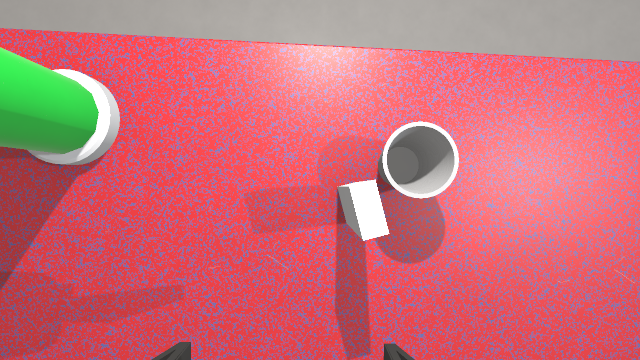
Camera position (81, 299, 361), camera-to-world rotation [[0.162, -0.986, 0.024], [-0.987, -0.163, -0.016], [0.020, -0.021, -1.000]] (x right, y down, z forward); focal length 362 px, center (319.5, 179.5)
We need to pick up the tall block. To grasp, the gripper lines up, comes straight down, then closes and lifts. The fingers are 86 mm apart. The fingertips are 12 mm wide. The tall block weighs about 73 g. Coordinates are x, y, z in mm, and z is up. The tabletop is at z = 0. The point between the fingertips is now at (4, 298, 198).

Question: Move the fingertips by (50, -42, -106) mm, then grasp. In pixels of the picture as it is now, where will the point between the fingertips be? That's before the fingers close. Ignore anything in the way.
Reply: (365, 231)

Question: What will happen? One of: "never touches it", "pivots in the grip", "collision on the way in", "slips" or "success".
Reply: success
